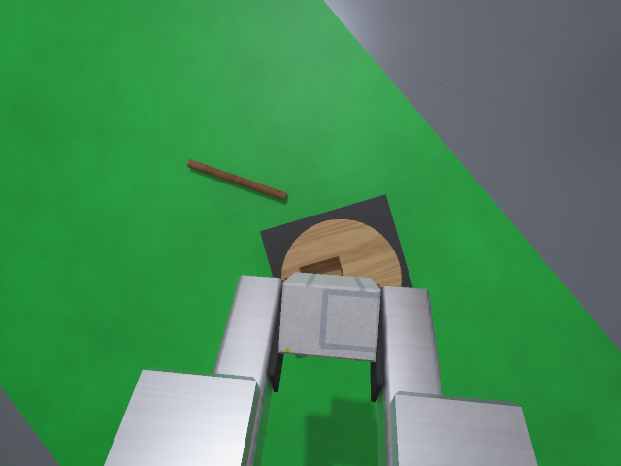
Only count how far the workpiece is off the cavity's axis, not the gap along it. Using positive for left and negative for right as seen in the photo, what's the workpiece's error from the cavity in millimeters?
-5 mm

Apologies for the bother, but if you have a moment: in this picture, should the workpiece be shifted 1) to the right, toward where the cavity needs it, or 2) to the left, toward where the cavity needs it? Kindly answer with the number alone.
2

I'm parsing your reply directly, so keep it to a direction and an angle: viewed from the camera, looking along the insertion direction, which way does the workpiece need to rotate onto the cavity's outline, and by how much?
counterclockwise 20°

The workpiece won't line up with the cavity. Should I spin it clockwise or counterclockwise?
Spin it 20° counterclockwise.

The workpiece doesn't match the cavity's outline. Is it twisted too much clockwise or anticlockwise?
clockwise

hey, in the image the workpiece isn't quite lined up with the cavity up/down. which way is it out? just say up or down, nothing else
up
